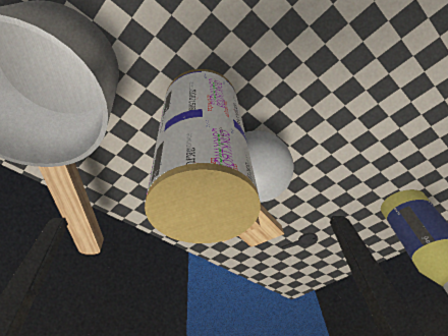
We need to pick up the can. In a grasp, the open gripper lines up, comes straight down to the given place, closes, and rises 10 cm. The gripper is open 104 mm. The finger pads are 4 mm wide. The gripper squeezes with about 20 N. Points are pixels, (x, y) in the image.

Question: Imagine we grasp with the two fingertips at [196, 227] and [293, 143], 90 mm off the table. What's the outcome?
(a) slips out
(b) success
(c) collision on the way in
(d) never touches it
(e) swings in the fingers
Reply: a
